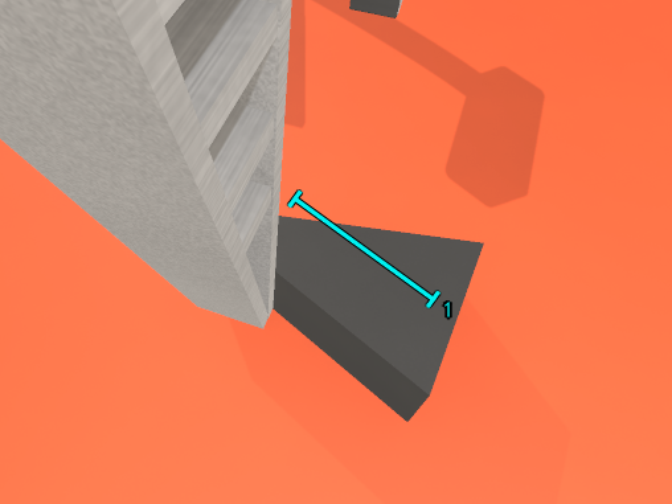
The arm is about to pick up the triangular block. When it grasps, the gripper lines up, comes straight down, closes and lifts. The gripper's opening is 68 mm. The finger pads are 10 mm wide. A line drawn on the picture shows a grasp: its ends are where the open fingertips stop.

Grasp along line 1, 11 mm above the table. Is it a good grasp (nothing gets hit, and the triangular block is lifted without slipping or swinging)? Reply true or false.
false
